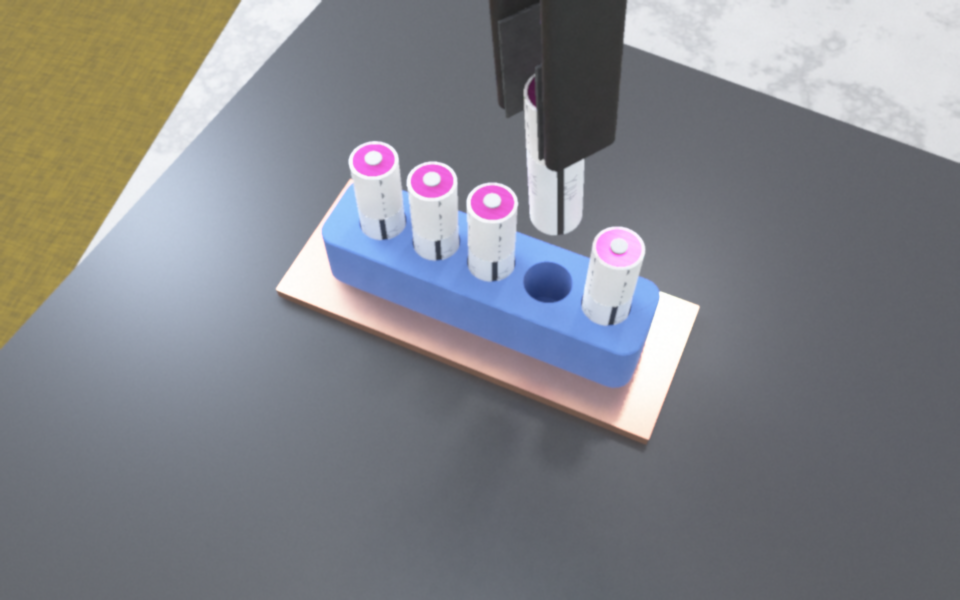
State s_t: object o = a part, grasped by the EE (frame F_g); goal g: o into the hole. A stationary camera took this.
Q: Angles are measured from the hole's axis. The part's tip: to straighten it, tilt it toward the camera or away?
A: Toward, by 4°.

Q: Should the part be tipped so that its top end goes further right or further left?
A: right

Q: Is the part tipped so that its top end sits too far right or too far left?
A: left
